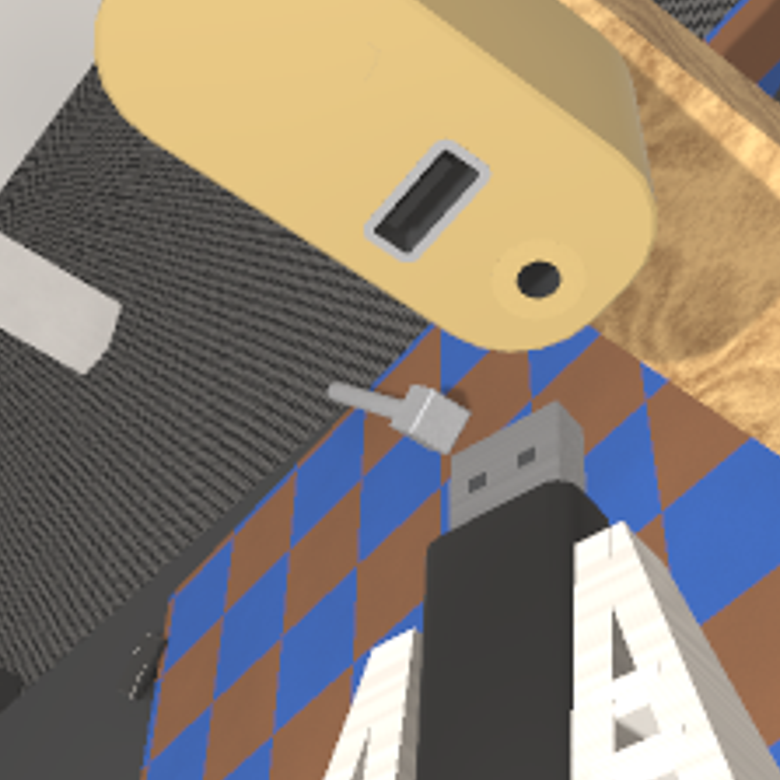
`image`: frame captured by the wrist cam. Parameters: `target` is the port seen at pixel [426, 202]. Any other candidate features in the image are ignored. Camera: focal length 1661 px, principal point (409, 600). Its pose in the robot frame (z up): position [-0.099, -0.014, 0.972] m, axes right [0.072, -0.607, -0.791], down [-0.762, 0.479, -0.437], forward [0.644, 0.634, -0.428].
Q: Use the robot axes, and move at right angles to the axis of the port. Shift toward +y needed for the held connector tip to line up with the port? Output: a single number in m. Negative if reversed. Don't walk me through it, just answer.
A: 0.0002

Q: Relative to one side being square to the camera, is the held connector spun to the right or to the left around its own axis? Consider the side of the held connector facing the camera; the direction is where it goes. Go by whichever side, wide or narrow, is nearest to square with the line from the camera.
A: left

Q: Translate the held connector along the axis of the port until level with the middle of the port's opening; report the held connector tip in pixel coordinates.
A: (503, 254)

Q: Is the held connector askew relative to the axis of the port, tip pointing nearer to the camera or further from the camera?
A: nearer

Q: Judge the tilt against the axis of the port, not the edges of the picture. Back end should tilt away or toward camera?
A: toward

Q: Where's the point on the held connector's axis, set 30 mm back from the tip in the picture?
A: (517, 694)

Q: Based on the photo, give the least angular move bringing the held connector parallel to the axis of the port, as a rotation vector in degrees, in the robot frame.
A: [0, 0, 4]

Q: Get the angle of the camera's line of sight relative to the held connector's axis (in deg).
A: 42°

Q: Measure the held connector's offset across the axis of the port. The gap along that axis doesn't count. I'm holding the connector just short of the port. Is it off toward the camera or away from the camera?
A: It's off away from the camera.

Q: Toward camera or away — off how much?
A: 6.6 mm away from the camera.

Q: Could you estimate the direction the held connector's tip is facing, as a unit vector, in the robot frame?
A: [1.00, 0.05, 0.00]

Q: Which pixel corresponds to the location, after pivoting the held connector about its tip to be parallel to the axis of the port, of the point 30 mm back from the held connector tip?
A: (532, 681)

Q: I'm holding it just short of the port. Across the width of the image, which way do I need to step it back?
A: To the left.

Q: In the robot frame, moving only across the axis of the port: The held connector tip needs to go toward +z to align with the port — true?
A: yes

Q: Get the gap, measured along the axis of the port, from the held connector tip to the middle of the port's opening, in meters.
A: 0.0313 m

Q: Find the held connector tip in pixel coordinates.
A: (516, 442)

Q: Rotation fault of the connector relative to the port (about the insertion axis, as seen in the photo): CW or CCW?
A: CW

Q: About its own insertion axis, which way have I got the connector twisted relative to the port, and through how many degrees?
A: Clockwise, through 15 degrees.
